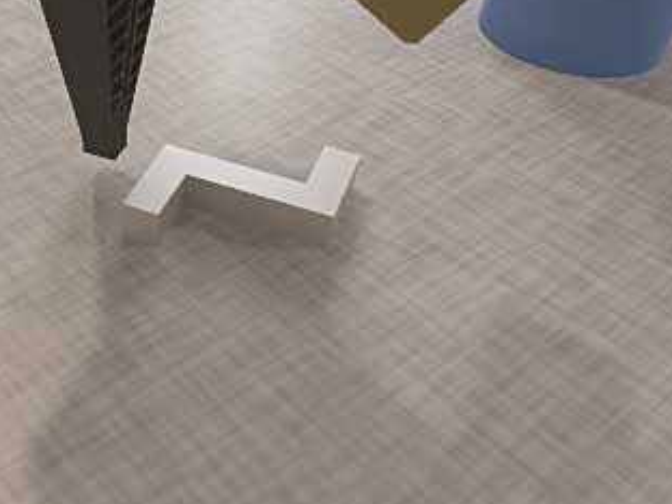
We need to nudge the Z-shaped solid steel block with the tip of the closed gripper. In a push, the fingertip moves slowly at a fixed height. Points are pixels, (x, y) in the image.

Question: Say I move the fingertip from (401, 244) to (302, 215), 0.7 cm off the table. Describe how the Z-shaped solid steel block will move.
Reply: It slides along with almost no turn.
